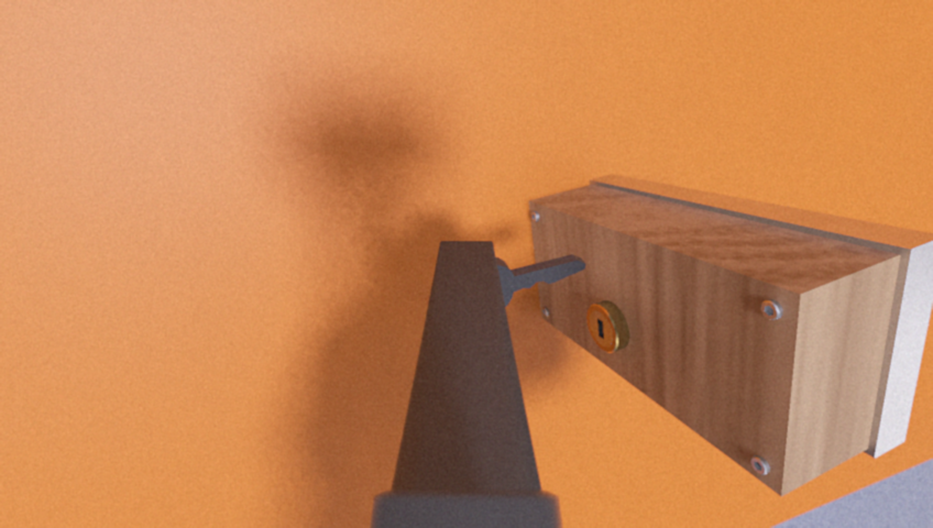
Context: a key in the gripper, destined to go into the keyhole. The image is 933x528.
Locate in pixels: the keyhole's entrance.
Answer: x=600, y=328
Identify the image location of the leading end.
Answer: x=582, y=263
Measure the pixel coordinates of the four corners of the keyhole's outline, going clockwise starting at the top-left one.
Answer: x=597, y=318, x=603, y=321, x=604, y=339, x=598, y=335
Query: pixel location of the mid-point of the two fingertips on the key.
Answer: x=466, y=281
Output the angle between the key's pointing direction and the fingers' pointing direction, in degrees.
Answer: 71
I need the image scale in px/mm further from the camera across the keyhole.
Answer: 1.5
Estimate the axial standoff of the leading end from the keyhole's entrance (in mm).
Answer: 13.0
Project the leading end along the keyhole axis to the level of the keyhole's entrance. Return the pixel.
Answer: x=621, y=251
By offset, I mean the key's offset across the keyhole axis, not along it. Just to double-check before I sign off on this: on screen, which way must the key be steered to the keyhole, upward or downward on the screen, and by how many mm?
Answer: Downward, 20.4 mm
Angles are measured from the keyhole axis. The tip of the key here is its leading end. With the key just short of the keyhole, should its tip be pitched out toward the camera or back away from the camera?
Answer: Back away from the camera
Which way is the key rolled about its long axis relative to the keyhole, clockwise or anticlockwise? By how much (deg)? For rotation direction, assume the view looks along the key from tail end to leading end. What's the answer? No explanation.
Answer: 23 degrees clockwise
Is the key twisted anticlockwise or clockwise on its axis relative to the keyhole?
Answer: clockwise
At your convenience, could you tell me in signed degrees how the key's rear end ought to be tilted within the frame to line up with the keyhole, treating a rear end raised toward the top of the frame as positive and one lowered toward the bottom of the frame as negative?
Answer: -3°
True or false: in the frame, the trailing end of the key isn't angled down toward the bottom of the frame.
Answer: True
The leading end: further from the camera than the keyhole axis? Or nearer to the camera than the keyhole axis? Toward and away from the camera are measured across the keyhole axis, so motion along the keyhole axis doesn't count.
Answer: nearer
